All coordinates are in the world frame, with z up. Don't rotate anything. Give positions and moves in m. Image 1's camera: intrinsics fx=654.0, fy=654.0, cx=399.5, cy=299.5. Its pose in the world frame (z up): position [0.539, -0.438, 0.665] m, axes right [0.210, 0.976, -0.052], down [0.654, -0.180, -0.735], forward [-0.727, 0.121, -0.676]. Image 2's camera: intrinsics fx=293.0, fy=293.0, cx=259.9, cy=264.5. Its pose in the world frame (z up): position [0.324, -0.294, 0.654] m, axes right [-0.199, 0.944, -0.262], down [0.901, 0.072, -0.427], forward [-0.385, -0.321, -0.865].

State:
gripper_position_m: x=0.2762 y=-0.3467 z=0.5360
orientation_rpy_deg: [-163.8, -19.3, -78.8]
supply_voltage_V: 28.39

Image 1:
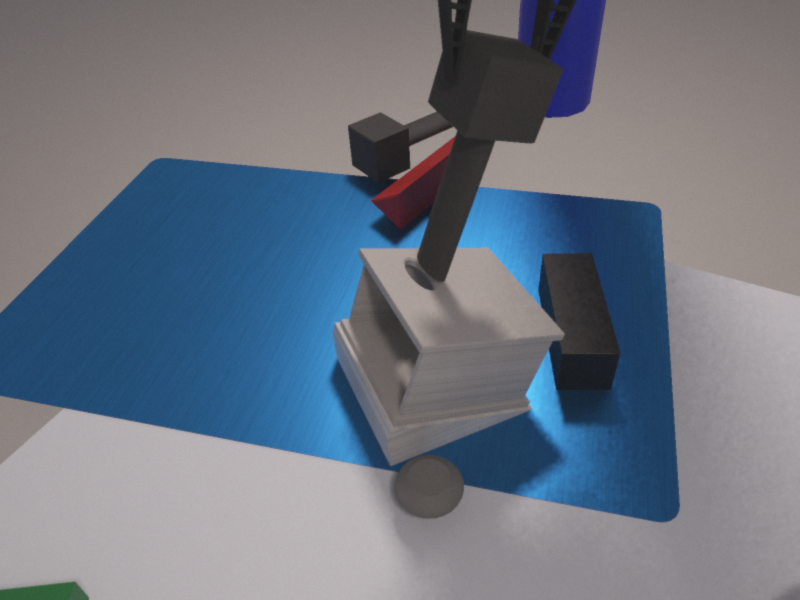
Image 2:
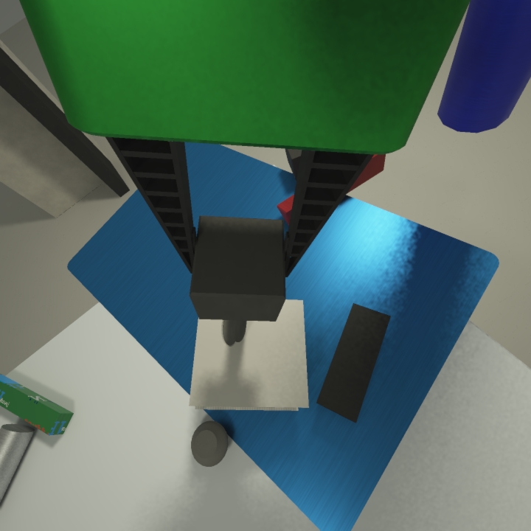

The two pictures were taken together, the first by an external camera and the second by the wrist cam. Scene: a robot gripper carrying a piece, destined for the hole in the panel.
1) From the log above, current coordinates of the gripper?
x=0.2762 y=-0.3467 z=0.5360
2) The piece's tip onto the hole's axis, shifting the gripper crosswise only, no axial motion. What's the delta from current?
x=0.0022 y=-0.0053 z=0.0020
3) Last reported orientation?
[-163.8, -19.3, -78.8]
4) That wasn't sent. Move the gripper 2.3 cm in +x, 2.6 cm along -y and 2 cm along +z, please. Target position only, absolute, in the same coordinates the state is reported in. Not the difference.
x=0.2992 y=-0.3727 z=0.5560
